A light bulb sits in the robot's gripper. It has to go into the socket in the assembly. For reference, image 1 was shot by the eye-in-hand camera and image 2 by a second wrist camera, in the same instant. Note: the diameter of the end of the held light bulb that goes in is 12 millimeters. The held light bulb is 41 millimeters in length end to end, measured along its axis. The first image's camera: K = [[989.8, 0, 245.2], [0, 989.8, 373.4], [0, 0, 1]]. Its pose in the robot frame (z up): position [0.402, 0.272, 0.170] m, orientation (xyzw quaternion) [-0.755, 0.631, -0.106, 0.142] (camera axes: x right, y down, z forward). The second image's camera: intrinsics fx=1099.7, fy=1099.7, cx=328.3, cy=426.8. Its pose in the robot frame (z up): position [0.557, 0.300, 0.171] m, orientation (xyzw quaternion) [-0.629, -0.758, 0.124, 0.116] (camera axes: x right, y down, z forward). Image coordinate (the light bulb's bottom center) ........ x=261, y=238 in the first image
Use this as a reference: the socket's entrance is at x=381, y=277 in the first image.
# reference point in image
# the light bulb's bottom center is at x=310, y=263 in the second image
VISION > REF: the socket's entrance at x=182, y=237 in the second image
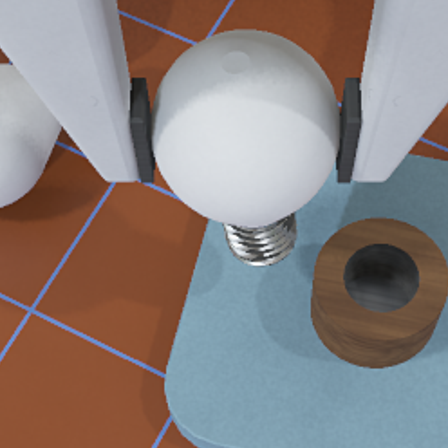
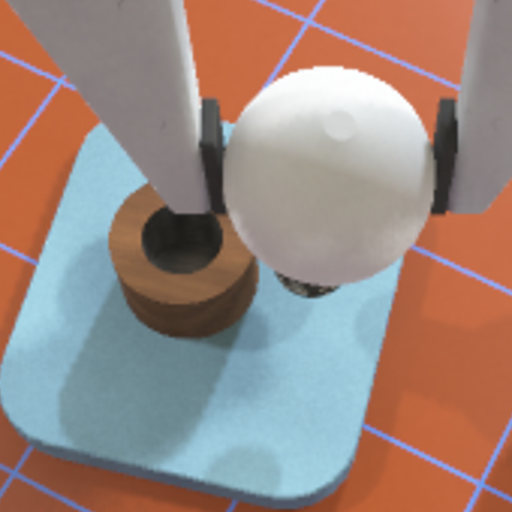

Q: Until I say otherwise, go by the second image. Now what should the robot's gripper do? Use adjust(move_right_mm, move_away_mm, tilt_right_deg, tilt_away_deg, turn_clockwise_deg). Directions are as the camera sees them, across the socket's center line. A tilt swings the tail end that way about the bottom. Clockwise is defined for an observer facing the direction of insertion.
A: adjust(-19.1, 8.2, -4, 6, 0)
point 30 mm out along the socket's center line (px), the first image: x=405, y=182
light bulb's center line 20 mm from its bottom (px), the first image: x=250, y=163
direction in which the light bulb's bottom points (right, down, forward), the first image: [0.10, 0.43, 0.90]
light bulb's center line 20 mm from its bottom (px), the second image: x=323, y=205
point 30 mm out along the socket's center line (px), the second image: x=157, y=122
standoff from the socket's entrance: 3.2 mm
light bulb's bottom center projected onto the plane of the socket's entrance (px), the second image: x=310, y=273
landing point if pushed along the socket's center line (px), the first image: x=262, y=247

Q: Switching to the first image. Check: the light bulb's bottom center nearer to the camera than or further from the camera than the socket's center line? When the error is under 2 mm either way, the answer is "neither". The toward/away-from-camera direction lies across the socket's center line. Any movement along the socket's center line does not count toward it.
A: further

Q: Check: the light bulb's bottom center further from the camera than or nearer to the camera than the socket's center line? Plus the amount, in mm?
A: 3.3 mm further
